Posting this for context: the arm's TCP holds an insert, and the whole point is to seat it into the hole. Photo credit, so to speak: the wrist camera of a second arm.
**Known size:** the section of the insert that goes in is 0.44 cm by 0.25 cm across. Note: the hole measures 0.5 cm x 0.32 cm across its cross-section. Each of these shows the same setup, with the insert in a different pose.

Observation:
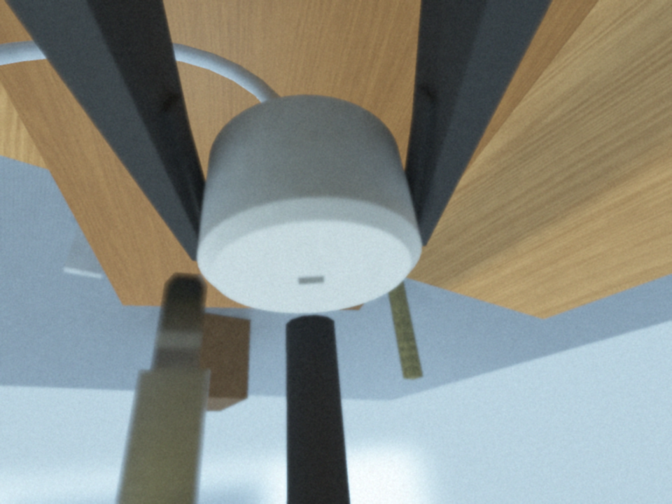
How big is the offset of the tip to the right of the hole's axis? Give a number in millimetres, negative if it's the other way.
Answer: -17.7

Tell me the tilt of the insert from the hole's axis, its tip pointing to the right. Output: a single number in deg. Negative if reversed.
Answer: 0

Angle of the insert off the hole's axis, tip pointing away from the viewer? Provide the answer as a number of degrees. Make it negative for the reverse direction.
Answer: 0

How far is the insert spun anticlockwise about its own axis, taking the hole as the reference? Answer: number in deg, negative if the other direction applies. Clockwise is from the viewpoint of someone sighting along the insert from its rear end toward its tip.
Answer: -19
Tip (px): (187, 276)

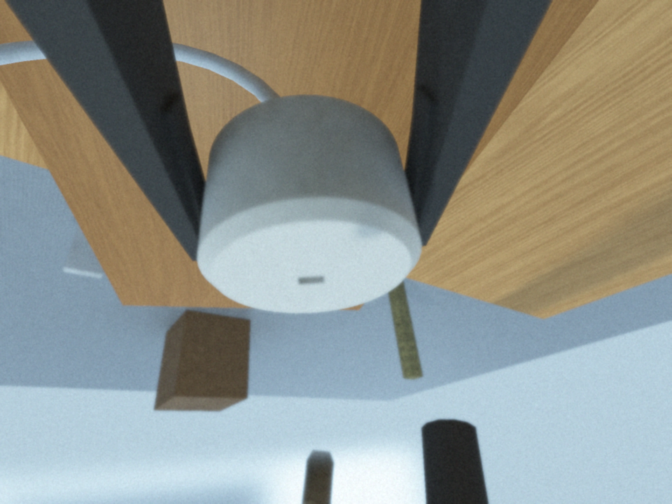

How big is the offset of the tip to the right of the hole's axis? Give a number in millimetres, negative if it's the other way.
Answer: -0.1

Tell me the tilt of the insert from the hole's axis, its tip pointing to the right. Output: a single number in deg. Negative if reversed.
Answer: 10

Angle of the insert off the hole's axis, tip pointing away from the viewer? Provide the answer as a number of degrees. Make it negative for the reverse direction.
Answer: 13

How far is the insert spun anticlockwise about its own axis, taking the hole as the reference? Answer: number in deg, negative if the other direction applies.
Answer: -2
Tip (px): (321, 451)

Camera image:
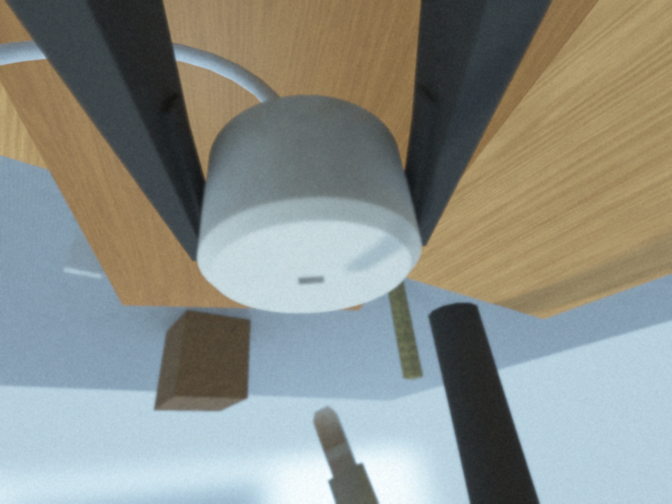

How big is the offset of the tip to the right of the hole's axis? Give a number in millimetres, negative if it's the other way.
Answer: 0.5

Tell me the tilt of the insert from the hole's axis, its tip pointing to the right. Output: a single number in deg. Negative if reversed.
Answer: -17

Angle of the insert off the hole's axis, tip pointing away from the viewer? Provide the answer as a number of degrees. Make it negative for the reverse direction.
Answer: 13

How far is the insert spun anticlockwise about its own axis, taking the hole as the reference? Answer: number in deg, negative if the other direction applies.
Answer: 12
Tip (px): (322, 409)

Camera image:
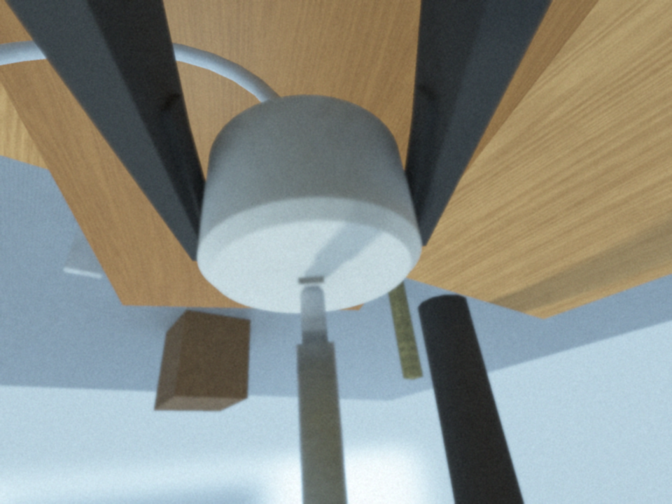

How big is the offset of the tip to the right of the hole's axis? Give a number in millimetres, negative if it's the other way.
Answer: 0.0

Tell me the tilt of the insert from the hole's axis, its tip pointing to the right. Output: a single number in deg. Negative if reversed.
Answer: 0

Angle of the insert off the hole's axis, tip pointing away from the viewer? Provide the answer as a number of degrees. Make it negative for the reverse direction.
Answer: 0

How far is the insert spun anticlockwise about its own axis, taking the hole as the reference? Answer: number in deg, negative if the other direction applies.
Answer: 0
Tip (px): (311, 287)
